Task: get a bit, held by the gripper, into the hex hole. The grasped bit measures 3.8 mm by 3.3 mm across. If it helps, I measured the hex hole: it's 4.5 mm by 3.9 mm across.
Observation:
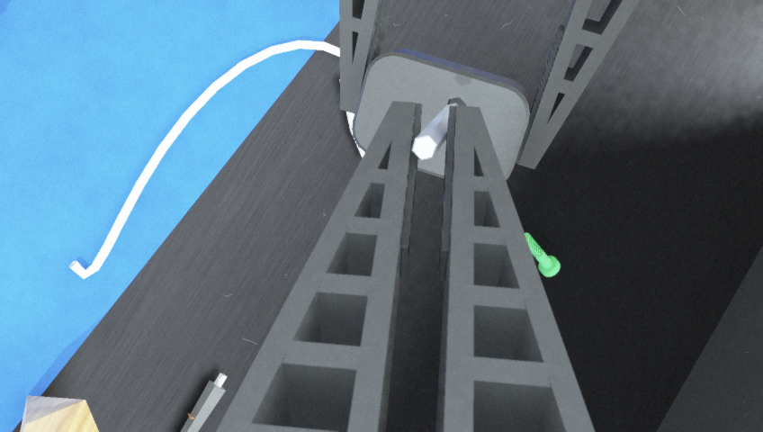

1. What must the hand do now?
It's lined up and straight, so slide it straight in.
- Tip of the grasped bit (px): (453, 111)
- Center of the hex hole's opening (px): (456, 107)
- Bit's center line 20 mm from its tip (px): (442, 125)
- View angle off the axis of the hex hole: 8°
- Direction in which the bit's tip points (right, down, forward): [0.18, -0.25, 0.95]
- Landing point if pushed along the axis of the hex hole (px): (457, 107)
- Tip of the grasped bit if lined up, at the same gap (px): (452, 111)
